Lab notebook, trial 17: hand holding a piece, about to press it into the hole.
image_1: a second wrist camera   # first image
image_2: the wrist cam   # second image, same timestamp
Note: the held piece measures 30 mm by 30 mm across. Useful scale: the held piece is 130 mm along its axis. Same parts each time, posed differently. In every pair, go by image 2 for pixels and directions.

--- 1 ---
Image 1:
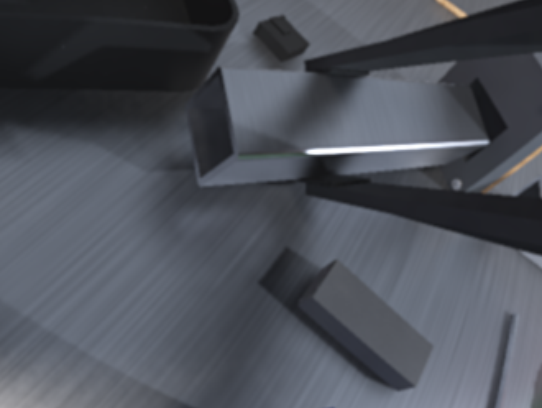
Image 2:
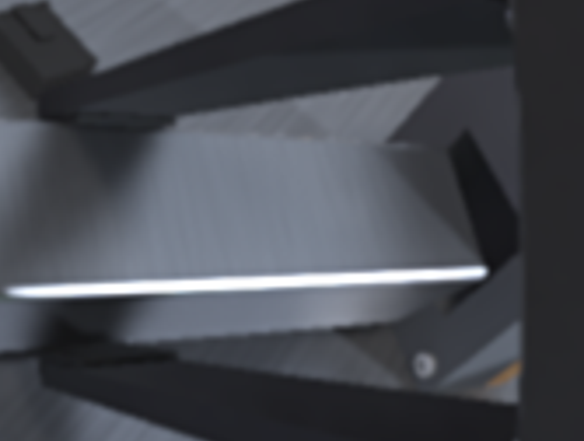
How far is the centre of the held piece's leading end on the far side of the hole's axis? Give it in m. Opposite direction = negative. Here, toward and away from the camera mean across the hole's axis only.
0.003
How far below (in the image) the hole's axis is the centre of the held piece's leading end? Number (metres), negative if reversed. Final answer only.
0.003
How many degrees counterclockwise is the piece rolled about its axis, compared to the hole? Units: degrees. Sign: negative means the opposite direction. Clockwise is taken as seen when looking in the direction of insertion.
-13
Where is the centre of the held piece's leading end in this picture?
[417, 235]
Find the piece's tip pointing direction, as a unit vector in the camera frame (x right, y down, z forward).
[0.88, -0.01, 0.47]

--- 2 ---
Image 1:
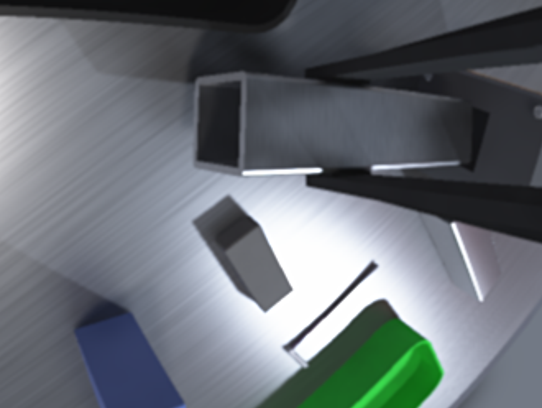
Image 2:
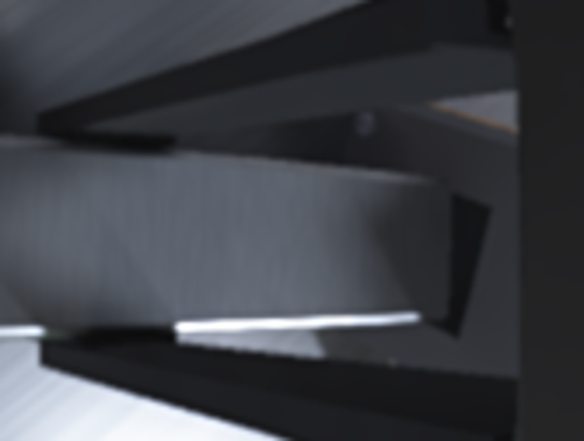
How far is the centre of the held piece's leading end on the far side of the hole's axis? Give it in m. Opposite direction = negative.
0.003
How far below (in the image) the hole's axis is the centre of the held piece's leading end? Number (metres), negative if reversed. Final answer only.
-0.001
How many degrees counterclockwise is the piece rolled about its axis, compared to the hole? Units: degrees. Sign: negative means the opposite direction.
17
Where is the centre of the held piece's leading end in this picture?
[396, 247]
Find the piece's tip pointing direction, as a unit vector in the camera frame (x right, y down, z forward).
[0.84, 0.02, 0.54]

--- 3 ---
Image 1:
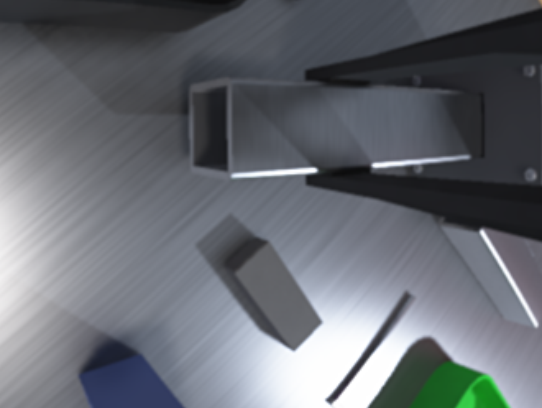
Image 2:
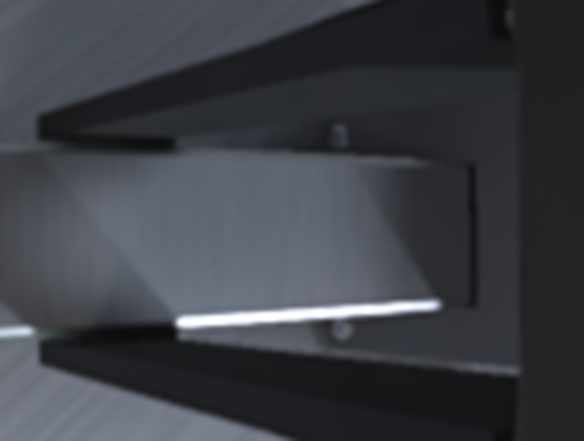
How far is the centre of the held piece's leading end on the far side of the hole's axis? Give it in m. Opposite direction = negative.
0.000
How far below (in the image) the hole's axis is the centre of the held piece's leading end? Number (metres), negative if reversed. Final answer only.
0.000
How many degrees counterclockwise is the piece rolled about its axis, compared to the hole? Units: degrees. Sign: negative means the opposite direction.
0
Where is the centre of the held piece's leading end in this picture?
[417, 235]
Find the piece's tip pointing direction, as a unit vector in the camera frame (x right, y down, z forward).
[0.88, -0.01, 0.47]
